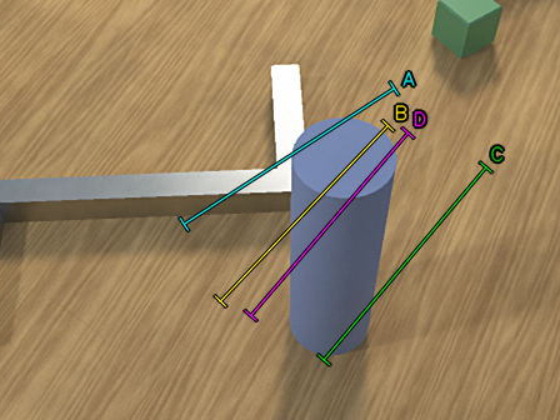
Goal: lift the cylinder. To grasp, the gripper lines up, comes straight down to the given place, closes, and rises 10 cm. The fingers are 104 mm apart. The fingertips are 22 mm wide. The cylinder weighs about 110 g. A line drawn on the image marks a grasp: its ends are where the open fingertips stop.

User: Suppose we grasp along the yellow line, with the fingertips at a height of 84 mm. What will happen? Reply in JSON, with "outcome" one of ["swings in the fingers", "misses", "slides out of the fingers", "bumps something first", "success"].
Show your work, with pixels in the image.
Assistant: Open fingertips: (220, 301) and (387, 125)
Way in: clear.
The fingers overlap it by 30 mm from their tips.
Width at the pads: 37 mm
Once gripped, the pads press on it head-on.
Weight: about 110 g
Center of mass: (335, 249), 10 mm horizontally from the middle of where it's gripped
The pads can hold that.
Answer: {"outcome": "success"}
